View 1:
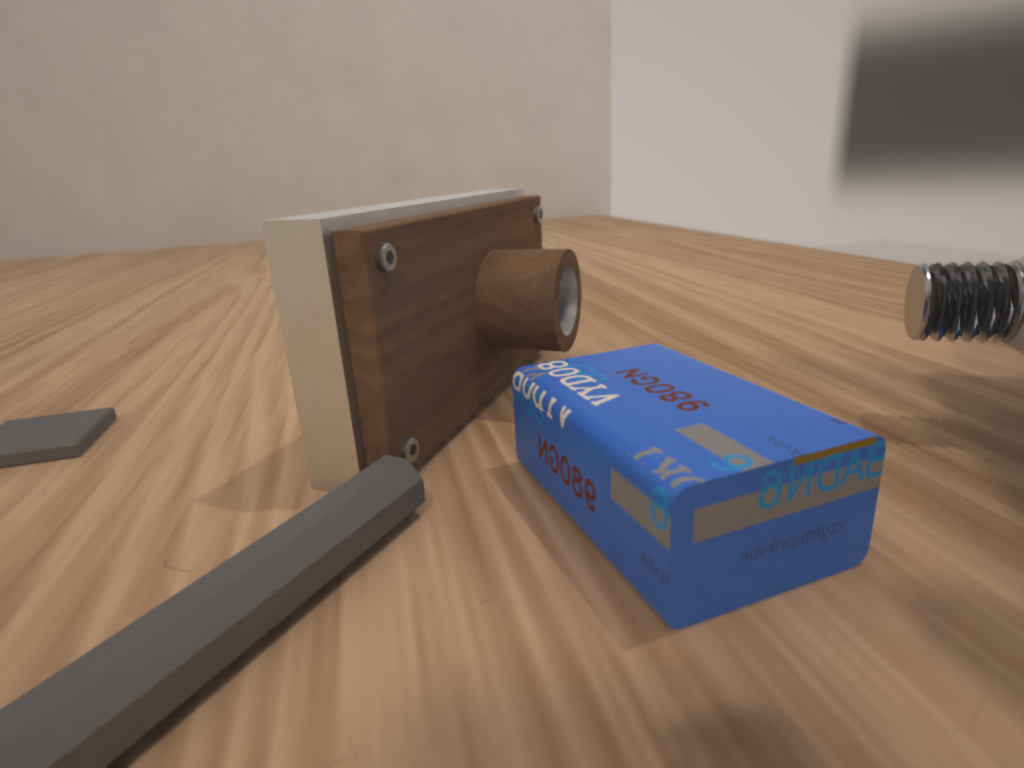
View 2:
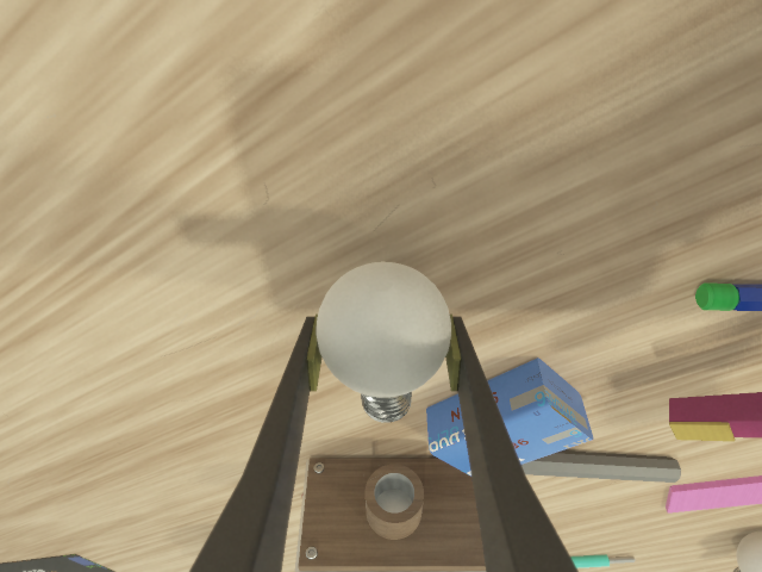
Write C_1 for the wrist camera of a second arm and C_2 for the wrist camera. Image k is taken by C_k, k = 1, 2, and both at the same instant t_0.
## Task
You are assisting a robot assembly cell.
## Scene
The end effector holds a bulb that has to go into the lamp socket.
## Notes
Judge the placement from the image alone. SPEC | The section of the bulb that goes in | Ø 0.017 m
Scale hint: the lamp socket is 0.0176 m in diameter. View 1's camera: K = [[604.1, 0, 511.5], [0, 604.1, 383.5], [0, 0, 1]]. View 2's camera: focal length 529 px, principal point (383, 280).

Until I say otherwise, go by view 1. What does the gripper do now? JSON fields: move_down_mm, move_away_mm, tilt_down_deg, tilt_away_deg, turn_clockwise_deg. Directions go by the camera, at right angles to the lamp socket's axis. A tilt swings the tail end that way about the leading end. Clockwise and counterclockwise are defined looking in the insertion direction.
{"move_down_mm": 1.6, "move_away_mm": -3.5, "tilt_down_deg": 1, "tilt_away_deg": -1, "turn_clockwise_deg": 0}
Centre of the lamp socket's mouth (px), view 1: (568, 301)
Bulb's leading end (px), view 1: (914, 302)
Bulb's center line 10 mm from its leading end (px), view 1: (969, 302)
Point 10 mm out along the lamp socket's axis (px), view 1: (607, 302)
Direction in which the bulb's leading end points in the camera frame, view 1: [-0.94, -0.05, 0.34]
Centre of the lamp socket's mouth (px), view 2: (394, 492)
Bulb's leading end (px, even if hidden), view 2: (386, 401)
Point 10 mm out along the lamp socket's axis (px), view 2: (394, 482)
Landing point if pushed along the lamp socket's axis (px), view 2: (385, 494)
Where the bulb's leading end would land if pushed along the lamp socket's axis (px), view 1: (572, 295)
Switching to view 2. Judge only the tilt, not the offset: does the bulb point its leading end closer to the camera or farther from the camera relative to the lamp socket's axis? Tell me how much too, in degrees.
0.9 degrees farther
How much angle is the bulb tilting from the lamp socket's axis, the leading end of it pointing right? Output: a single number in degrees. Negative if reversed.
1.3
